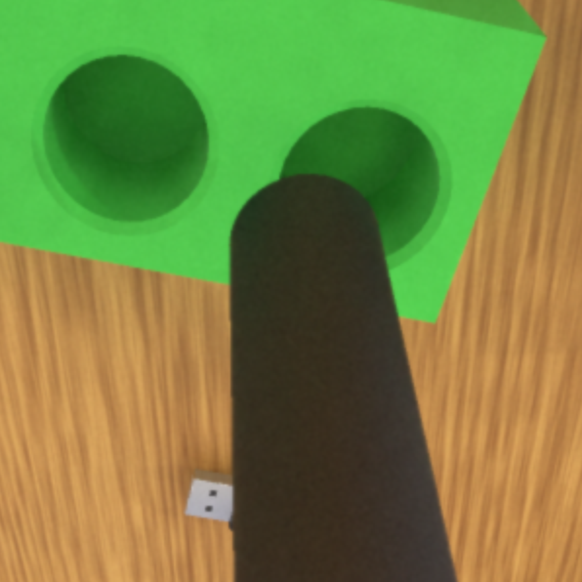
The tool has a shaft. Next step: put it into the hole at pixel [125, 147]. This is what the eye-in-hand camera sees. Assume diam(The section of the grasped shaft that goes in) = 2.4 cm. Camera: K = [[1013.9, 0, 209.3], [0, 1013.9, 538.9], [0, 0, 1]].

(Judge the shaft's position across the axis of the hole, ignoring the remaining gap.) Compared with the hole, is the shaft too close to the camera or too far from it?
Too far

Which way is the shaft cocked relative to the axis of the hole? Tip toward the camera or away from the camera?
Toward

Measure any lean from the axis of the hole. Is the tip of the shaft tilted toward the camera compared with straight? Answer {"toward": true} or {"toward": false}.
{"toward": true}
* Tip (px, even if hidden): (303,239)
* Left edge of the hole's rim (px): (42,144)
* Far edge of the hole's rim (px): (127,226)
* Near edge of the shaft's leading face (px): (309,180)
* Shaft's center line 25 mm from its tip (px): (313,327)
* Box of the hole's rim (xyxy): [41, 58, 208, 226]
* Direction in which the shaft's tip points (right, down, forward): [0.01, -0.71, 0.70]
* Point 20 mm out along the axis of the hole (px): (116,194)
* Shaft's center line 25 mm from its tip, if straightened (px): (313,317)
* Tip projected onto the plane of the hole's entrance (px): (296,184)
